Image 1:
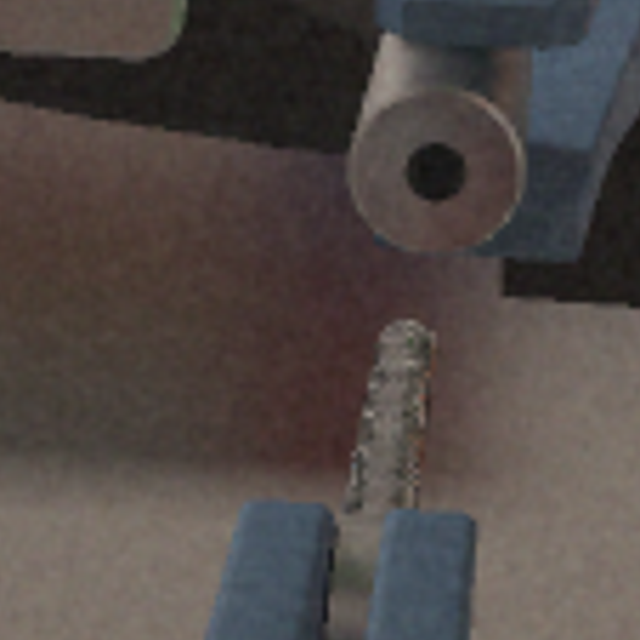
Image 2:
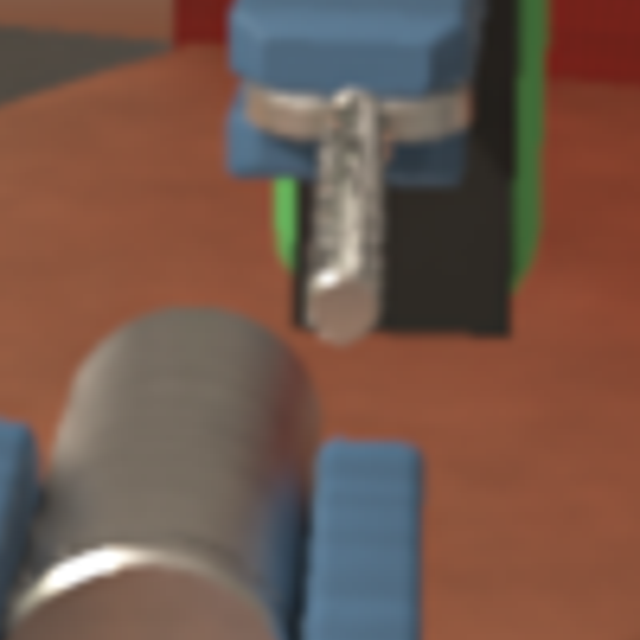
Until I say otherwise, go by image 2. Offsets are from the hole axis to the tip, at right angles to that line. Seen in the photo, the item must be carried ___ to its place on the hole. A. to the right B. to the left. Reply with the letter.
B
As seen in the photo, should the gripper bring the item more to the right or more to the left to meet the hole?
It should bring it more to the left.
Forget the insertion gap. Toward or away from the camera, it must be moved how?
Away from the camera
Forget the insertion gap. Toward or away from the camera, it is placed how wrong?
Too much toward the camera
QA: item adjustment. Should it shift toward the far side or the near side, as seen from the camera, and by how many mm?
Far side, 1.2 mm
